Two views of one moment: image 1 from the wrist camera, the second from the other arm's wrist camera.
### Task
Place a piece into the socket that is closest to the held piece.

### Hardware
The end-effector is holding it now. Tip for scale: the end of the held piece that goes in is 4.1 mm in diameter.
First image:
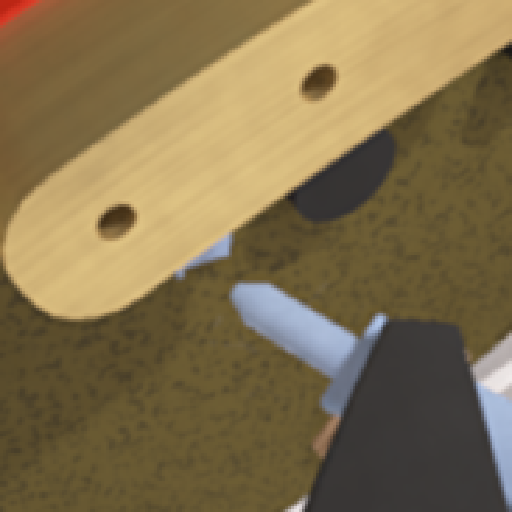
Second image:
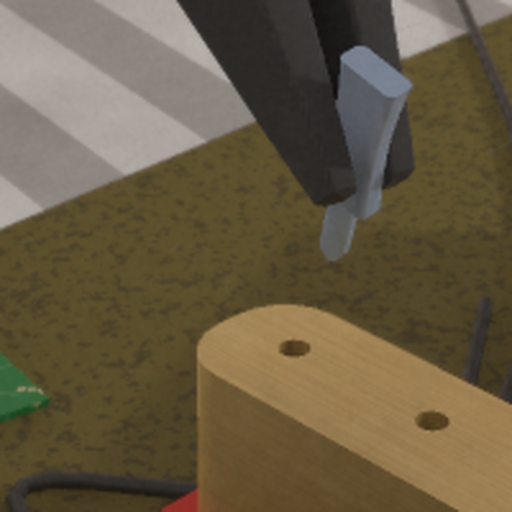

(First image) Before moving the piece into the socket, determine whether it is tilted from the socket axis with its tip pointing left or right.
left
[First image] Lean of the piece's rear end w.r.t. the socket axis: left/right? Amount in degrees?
right, 20°
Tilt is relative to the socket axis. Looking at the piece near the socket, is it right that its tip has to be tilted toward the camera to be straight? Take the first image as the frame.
No
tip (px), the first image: (236, 291)
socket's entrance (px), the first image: (116, 222)
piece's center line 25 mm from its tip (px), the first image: (479, 437)
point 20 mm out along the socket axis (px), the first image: (208, 363)
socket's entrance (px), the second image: (293, 348)
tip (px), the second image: (331, 256)
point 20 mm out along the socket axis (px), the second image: (295, 220)
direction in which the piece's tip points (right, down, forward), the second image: [-0.18, 0.72, 0.67]
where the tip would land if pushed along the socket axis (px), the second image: (329, 361)
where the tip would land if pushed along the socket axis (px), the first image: (159, 183)
